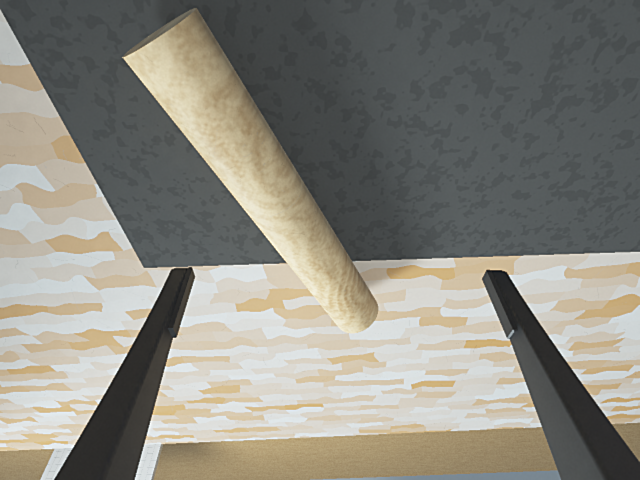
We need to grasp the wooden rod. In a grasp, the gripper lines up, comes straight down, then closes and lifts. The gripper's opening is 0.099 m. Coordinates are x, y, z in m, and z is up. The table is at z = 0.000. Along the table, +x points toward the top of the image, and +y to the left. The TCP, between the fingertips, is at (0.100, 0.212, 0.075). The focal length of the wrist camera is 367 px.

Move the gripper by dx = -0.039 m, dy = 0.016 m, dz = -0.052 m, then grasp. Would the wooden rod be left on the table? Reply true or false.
true

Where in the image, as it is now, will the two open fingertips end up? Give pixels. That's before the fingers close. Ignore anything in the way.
(204, 244) and (396, 246)

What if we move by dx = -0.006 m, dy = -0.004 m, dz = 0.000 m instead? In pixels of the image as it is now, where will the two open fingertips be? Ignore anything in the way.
(208, 282) and (488, 284)

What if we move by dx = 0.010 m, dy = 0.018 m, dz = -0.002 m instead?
(133, 246) and (436, 249)
